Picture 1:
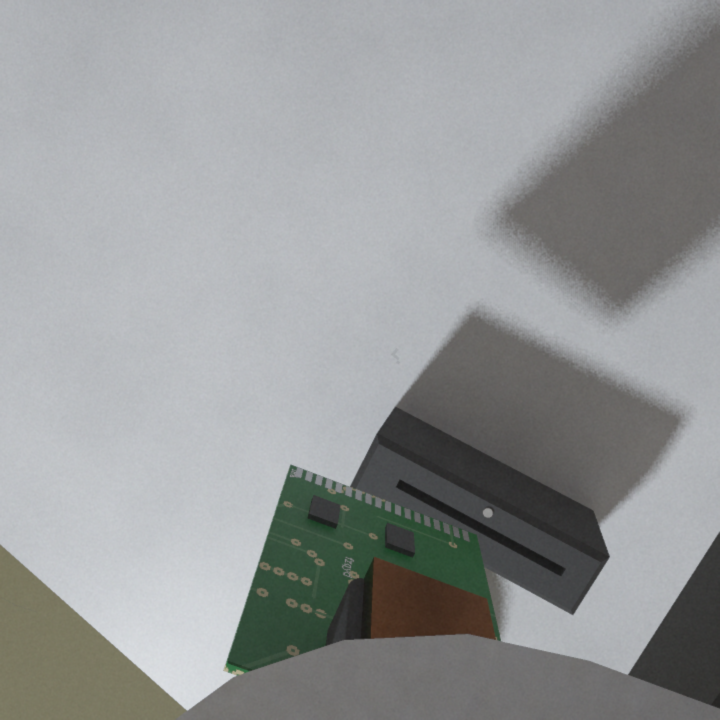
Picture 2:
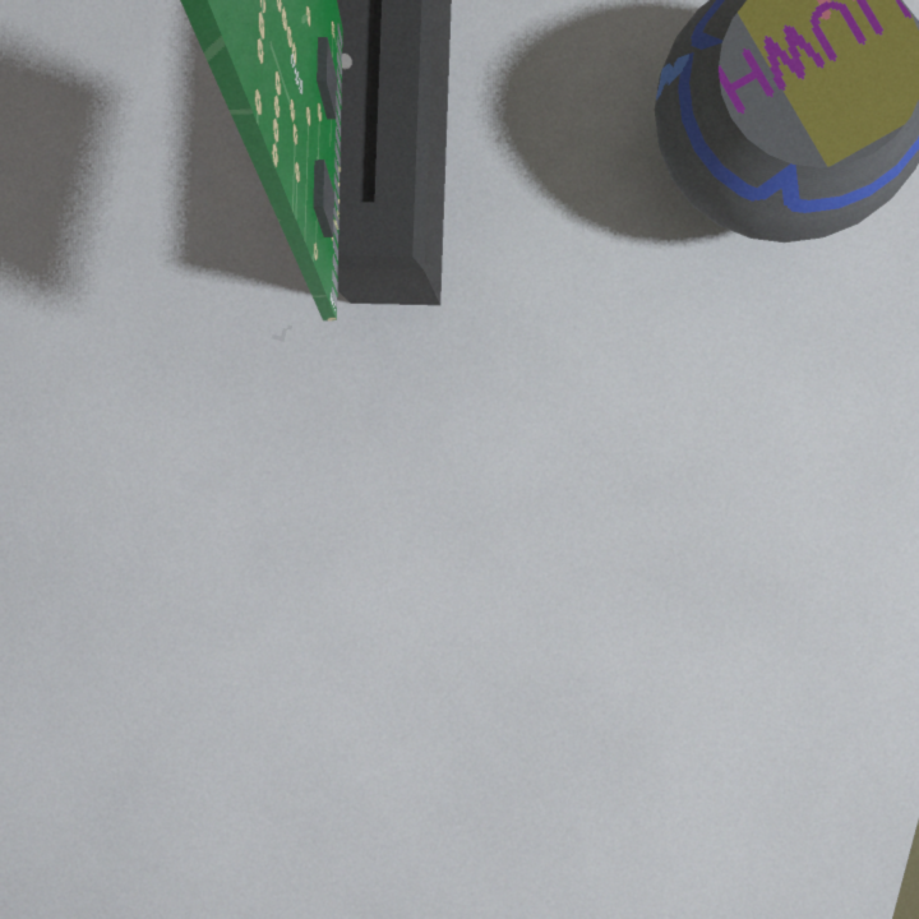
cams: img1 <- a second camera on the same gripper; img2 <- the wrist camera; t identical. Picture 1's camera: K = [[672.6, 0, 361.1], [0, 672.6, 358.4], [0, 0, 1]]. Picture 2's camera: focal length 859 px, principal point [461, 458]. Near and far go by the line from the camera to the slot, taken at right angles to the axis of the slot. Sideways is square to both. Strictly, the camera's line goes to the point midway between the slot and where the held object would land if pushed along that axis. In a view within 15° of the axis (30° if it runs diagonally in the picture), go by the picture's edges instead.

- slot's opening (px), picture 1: [479, 527]
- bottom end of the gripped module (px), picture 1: [383, 502]
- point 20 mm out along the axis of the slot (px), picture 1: [476, 570]
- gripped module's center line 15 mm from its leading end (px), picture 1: [382, 546]
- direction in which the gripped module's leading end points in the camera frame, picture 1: [0.04, -0.29, 0.96]
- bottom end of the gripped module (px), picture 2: [333, 170]
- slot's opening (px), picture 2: [372, 62]
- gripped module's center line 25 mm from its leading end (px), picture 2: [291, 23]
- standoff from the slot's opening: 15.9 mm
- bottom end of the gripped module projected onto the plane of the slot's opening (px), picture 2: [358, 210]
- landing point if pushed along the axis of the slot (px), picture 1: [395, 476]

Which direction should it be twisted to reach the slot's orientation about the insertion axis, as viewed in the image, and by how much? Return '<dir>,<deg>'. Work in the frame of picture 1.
clockwise,3

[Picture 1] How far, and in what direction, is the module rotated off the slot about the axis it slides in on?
3 degrees counterclockwise

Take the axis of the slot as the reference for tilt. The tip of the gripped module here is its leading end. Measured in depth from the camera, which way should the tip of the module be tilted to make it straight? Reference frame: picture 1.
Away from the camera

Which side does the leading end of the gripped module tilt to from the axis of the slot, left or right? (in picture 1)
left

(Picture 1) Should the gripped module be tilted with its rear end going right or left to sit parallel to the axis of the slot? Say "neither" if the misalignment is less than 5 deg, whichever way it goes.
left

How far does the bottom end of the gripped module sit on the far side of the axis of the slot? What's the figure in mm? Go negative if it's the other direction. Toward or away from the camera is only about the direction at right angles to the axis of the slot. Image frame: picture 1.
-5.9

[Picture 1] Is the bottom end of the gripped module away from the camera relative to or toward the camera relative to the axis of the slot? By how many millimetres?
toward, 5.9 mm
